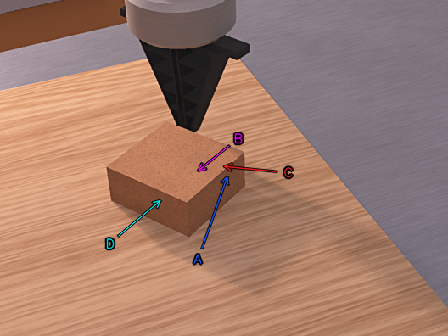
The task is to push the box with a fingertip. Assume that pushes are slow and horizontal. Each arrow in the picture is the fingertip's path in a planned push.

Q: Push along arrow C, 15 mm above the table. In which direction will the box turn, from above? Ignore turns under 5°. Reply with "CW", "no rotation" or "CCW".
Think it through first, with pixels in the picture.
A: The push goes from (276, 171) to (224, 166).
In the picture, it goes mostly left.
The center of mass is at (177, 176).
The push's line passes above the center of mass.
Pushing left, above the center of mass, turns it counterclockwise.
Answer: CCW
